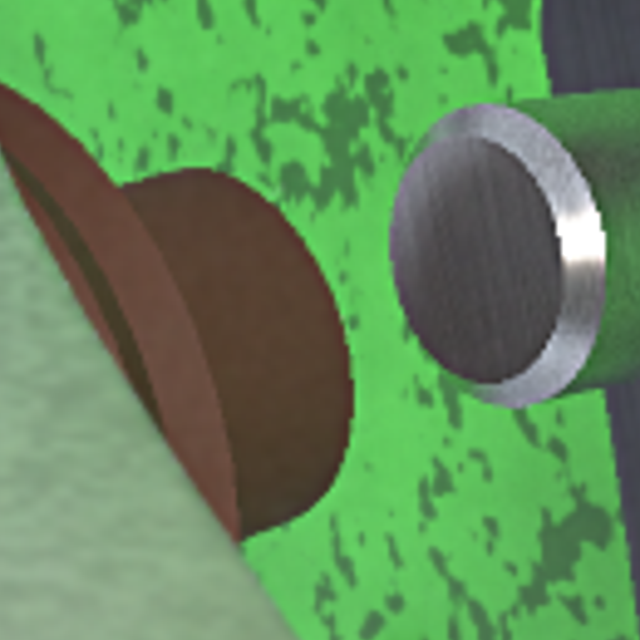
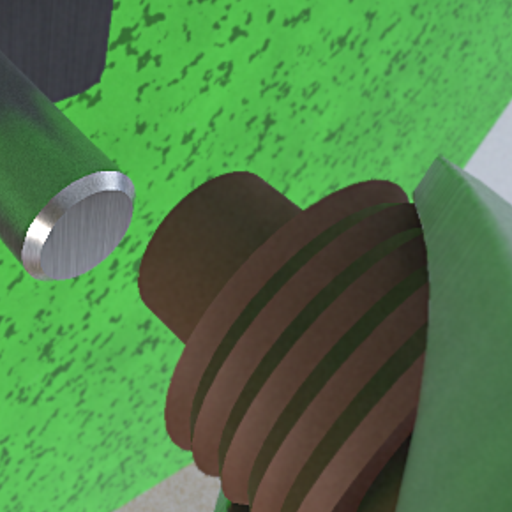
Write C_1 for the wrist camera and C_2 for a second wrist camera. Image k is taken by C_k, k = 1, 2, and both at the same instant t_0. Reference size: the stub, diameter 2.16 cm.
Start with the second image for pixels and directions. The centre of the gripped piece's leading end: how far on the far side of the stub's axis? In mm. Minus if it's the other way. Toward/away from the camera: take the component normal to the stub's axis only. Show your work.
The second image: leading end at (205, 244), stub at (87, 235)
The first image: leading end at (227, 347), stub at (473, 260)
Let g be the gap along the axis, d the offset away from the second image's camera, and s the offset to the right in the second image
s ≈ 12.1 mm
In the second image it looks 13.1 mm out along the axis: 0.84 g + 0.54 d - 0.03 s = 13.1
In the first image it looks 3.1 mm across the axis (down is positive): -0.84 d + 0.55 s = 3.1
Solving: g = 13.3 mm, d = 4.2 mm
=> +4.2
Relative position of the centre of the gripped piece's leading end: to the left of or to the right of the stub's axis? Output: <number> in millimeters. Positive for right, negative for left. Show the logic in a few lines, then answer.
Leading end at (205, 244), stub at (87, 235)
Gap along the axis ≈ 13.4 mm
Pushed straight on, it lands at (152, 191)
Its miss has a component of 77.2 px right
Scale that way ≈ 6.39 px/mm
Offset = 77.2 / 6.39 = 12.1 mm
=> +12.1
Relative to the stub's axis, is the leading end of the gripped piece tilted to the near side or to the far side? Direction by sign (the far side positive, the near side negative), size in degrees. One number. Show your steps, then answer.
If it were straight, the gripped piece would be seen about 64° from end-on
It's seen about 58° from end-on
Its back end leans 64 - 58 = 6° to the near side, so its leading end points to the far side
=> +6
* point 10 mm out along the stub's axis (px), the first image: (367, 278)
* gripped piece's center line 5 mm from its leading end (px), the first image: (173, 365)
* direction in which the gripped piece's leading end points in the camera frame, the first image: [0.84, -0.28, 0.47]
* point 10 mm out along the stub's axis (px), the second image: (125, 277)
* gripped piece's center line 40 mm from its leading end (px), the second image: (403, 416)
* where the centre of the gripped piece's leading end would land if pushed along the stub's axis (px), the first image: (367, 320)
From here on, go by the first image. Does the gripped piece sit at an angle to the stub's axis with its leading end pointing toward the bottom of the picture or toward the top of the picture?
up
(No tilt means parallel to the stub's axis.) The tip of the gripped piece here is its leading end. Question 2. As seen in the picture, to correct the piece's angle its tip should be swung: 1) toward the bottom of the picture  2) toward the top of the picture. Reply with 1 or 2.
1
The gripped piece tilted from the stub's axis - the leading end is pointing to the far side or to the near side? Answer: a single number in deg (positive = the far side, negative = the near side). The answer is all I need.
+1
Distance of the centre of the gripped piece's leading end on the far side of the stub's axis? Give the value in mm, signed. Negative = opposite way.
+12.5
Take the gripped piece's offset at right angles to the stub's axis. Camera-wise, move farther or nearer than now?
Nearer
